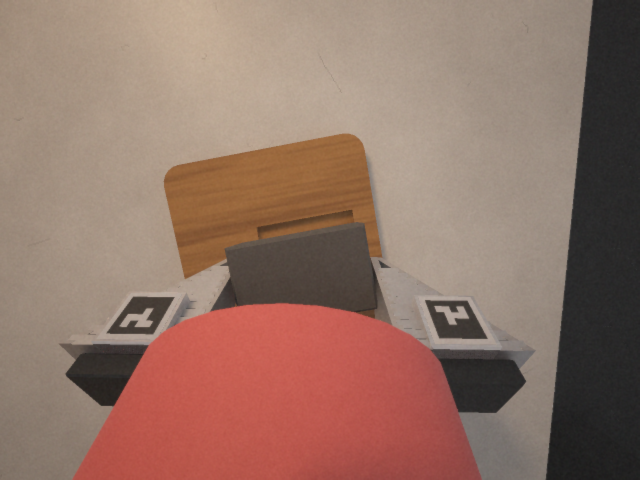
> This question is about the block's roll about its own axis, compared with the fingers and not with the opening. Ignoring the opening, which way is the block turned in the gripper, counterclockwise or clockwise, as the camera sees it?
It's turned counterclockwise in the gripper.

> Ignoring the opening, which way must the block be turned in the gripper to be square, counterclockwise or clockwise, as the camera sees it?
It must be turned clockwise in the gripper.

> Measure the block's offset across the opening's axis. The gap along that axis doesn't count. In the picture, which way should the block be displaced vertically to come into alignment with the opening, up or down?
Up
